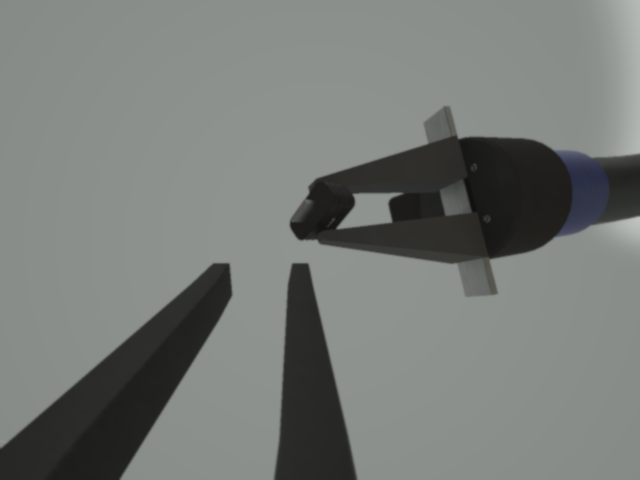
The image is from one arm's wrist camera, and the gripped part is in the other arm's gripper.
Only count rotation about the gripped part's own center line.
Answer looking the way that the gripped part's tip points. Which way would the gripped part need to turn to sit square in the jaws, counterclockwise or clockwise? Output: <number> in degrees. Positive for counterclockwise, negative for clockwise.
+30
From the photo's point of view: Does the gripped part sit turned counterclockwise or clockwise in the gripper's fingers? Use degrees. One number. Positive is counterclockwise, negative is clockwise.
+30
